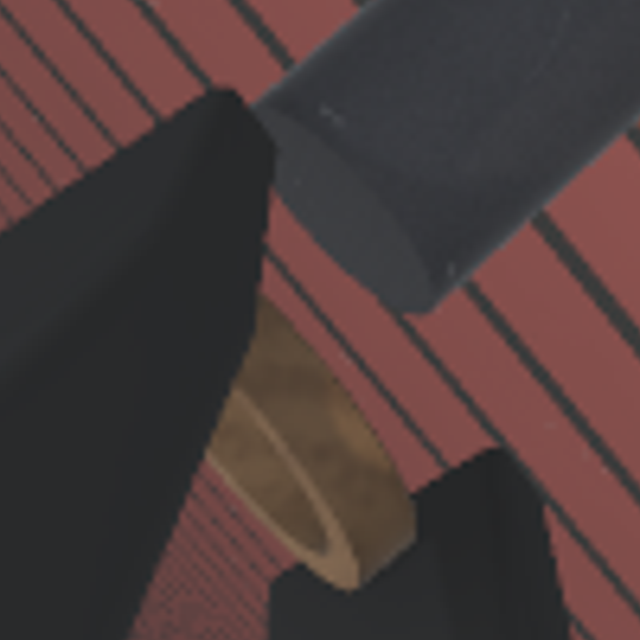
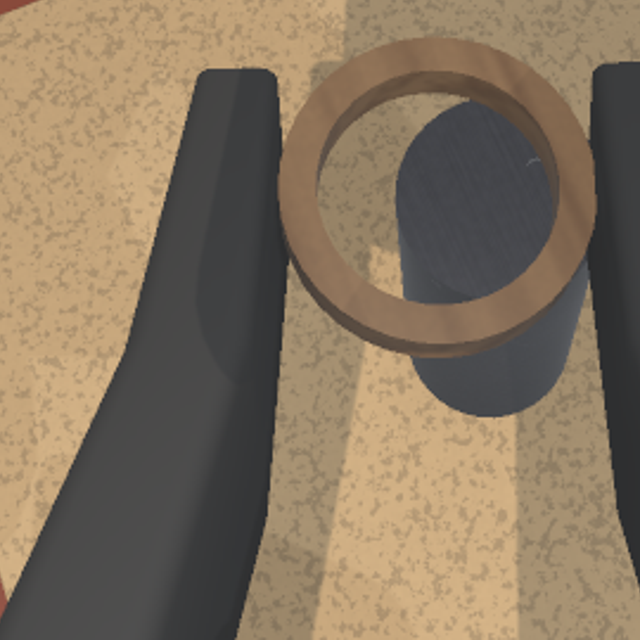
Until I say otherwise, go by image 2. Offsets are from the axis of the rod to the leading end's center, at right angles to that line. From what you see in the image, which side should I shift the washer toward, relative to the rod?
The right

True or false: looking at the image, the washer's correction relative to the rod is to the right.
True

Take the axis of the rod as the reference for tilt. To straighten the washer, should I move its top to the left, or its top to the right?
Top to the left

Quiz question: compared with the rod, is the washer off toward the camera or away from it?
Toward it

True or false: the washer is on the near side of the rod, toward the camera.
True

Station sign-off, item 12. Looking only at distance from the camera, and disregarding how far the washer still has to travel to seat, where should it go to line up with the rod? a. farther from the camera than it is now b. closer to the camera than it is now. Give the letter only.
a
